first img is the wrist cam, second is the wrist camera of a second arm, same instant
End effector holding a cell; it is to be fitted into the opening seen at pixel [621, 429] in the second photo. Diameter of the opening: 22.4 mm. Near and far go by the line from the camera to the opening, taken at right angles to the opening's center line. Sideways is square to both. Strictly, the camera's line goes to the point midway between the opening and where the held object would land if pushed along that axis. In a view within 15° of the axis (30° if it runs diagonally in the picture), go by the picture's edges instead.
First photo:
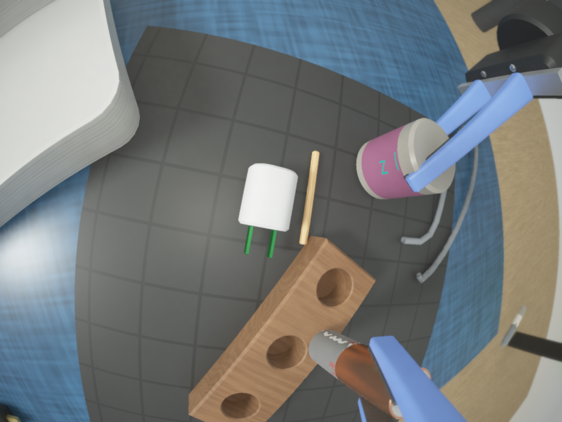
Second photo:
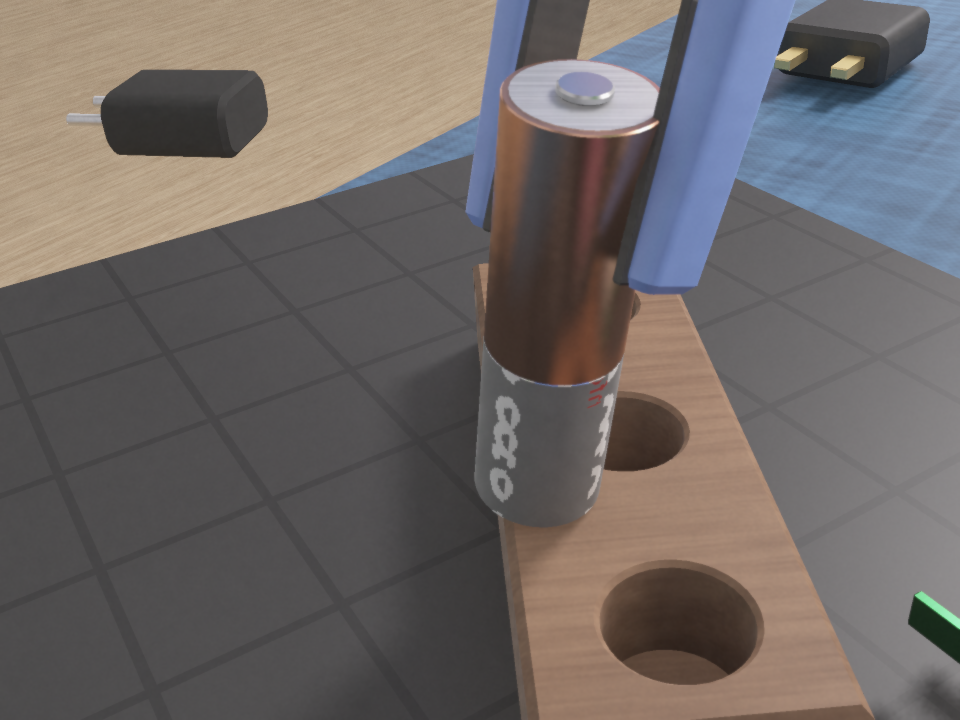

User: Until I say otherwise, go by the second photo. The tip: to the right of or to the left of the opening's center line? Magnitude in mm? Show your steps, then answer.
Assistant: Tip at (537, 480), opening at (621, 429)
Gap along the axis ≈ 1.7 mm
Pushed straight in, it lands at (537, 488)
Its miss has a component of 84.6 px left
Scale that way ≈ 5.77 px/mm
Offset = 84.6 / 5.77 = 14.7 mm
Final answer: 14.7 mm left
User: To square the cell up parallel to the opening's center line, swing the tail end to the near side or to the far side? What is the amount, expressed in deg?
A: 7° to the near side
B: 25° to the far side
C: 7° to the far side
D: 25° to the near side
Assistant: C
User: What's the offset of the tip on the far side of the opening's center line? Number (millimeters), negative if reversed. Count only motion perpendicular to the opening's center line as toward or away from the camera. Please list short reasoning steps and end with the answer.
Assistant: The second photo: tip at (537, 480), opening at (621, 429)
The first photo: tip at (325, 346), opening at (287, 353)
Let g be the gap along the axis, d the offset away from the second photo's camera, and s the offset to the right in the second photo
s ≈ -14.7 mm
In the second photo it looks -9.0 mm out along the axis: 0.8 g + 0.6 d + 0.03 s = -9.0
In the first photo it looks 20.1 mm across the axis (right is positive): -0.96 d - 0.28 s = 20.1
Solving: g = 1.8 mm, d = -16.7 mm
Final answer: -16.7
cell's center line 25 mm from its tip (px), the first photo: (347, 360)
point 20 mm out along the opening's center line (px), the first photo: (300, 372)
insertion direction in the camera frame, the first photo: [-0.29, 0.04, 0.96]
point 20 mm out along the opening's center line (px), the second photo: (623, 334)
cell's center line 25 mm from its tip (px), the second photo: (550, 367)
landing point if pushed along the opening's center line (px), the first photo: (323, 345)
